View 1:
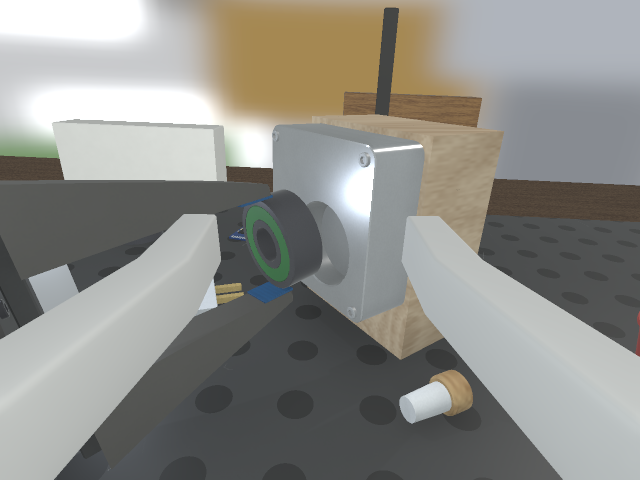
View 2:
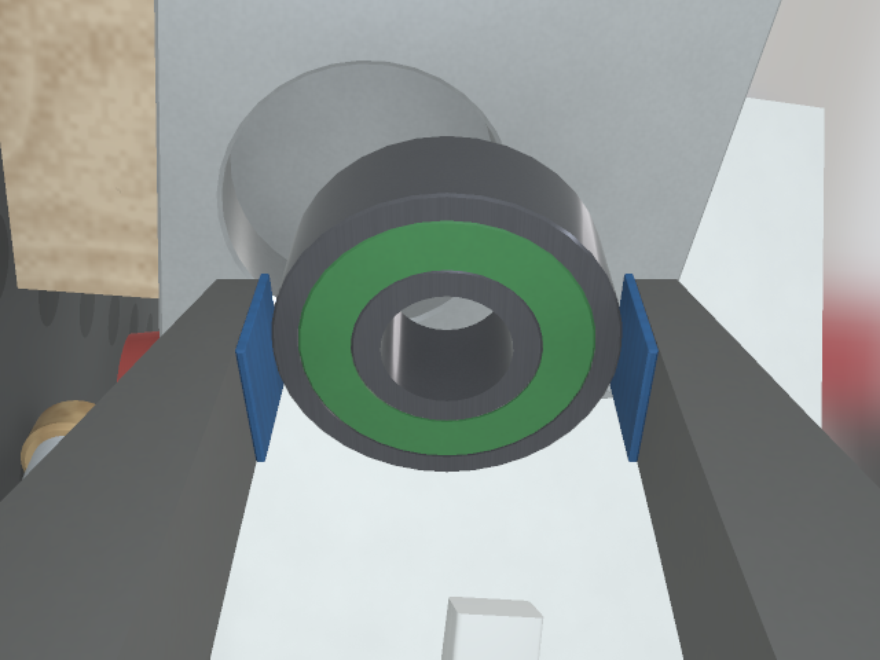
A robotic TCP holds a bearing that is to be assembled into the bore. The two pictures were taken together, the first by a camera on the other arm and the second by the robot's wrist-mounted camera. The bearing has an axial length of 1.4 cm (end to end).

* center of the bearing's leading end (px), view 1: [293, 233]
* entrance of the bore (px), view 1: [321, 244]
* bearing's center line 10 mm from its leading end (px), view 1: [274, 241]
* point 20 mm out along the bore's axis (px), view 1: [285, 253]
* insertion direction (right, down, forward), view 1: [0.82, -0.20, 0.54]
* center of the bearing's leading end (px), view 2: [446, 282]
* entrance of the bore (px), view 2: [368, 208]
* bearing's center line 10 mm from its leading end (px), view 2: [446, 329]
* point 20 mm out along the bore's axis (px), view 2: [377, 280]
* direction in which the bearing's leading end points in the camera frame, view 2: [0.00, -0.59, 0.81]
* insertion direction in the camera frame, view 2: [-0.13, -0.55, 0.83]
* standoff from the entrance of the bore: 16 mm
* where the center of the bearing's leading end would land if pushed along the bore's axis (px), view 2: [431, 224]
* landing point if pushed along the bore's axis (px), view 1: [324, 227]
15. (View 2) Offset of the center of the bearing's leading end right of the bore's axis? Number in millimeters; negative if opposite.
8
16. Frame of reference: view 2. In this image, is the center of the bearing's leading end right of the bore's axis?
yes
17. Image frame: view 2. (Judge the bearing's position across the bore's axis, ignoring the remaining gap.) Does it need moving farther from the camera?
No.
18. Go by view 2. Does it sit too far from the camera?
Yes.
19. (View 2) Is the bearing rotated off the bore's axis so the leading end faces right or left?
right
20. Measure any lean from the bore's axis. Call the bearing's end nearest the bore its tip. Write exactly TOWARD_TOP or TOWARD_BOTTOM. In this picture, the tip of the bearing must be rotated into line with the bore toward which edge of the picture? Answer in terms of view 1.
TOWARD_BOTTOM
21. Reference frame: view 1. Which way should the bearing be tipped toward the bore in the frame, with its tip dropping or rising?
dropping
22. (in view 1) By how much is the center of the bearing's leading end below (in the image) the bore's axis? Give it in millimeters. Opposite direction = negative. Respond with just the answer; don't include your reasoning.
-8
